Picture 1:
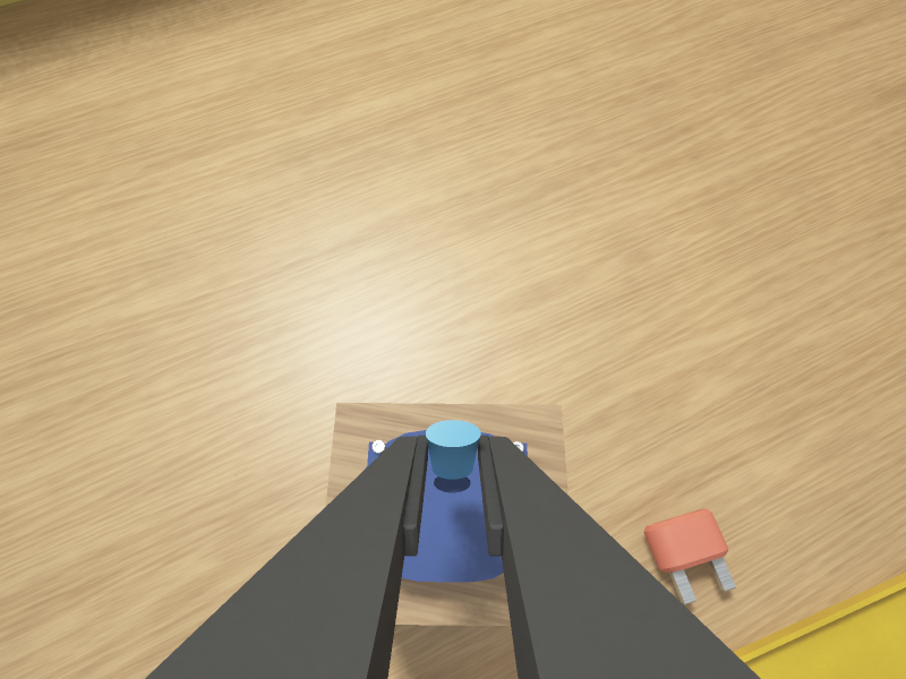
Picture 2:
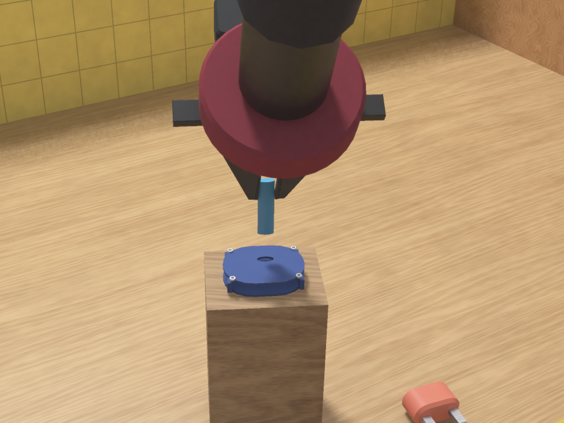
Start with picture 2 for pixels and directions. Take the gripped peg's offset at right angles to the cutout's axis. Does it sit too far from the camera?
Yes.
